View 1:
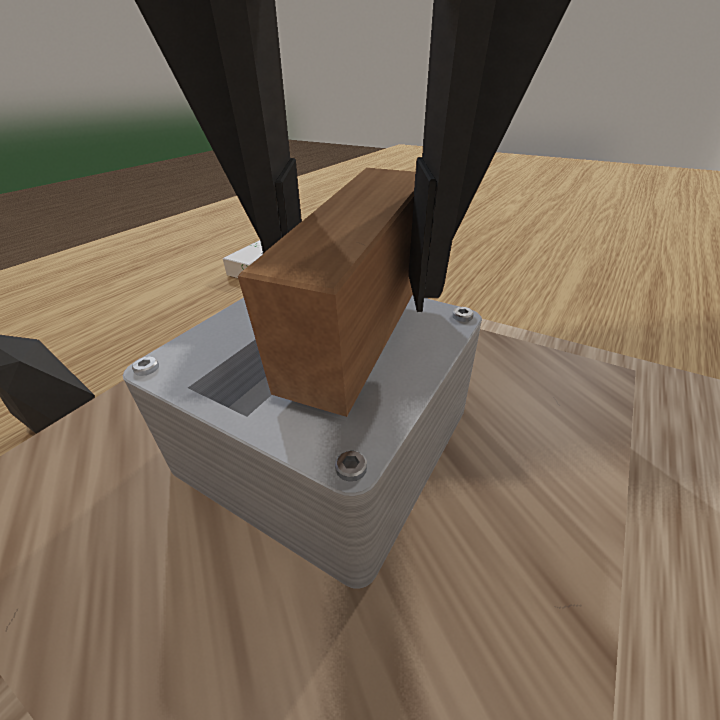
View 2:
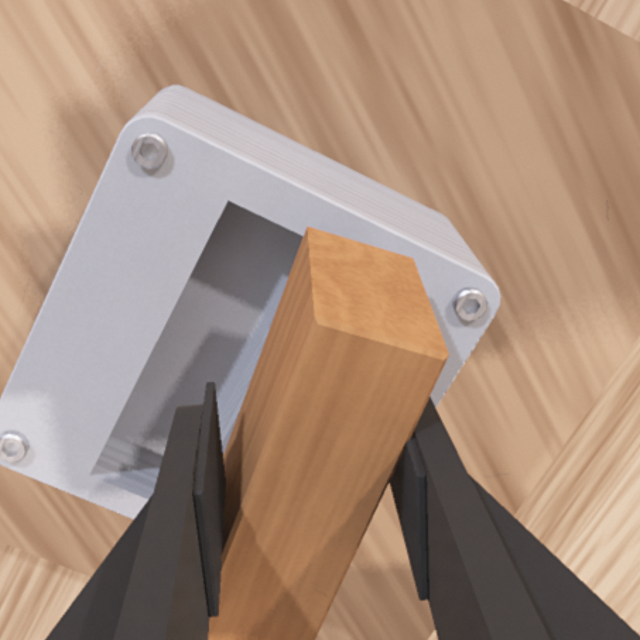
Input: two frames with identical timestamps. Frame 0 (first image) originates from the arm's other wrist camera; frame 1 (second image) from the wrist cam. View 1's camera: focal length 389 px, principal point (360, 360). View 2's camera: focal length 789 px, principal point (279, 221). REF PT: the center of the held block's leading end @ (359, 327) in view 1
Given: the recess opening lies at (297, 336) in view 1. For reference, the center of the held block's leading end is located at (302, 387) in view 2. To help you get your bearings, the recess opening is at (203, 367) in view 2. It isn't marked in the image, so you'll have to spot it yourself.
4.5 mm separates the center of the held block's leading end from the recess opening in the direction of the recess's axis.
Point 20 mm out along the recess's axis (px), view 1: (288, 268)
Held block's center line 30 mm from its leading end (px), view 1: (354, 213)
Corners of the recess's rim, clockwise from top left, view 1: (187, 387), (330, 285), (379, 298), (246, 417)
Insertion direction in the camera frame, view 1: [0.02, 0.79, 0.61]
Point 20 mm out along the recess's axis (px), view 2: (192, 428)
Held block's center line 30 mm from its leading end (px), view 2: (307, 512)
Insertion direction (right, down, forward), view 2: [-0.01, -0.29, 0.96]
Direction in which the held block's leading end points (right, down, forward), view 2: [0.00, -0.38, 0.93]
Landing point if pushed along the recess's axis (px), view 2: (301, 375)
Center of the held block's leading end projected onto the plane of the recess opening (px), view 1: (360, 341)
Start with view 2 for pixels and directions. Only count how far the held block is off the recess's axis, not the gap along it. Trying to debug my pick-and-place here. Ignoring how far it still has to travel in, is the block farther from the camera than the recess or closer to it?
Farther
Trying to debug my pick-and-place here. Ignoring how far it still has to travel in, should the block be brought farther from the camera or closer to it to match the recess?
Closer
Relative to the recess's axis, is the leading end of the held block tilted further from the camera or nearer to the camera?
Nearer
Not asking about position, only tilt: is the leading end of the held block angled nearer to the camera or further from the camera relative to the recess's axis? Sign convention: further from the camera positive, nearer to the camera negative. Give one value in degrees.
-5
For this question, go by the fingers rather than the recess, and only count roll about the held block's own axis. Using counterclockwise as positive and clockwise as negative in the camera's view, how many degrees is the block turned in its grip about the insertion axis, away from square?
-22°
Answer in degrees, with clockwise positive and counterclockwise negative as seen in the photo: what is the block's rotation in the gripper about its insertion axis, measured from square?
+22°
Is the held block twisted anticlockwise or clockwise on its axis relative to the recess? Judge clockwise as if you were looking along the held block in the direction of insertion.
Anticlockwise
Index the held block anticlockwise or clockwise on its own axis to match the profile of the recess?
Clockwise
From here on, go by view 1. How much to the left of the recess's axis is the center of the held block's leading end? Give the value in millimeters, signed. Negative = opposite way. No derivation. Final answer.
-16.7
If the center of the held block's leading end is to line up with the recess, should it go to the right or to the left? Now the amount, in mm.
Left, 16.7 mm
